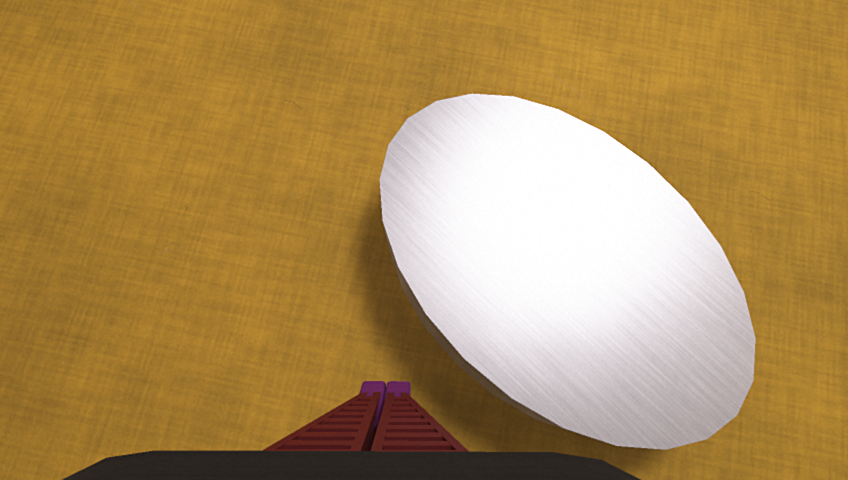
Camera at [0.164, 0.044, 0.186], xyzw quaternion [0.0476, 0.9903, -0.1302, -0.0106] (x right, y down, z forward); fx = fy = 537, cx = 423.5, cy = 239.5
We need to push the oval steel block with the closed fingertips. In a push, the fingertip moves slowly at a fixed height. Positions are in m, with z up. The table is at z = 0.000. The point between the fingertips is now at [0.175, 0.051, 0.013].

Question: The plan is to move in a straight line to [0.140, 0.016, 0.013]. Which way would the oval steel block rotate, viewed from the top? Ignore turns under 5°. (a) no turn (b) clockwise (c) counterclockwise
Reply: b
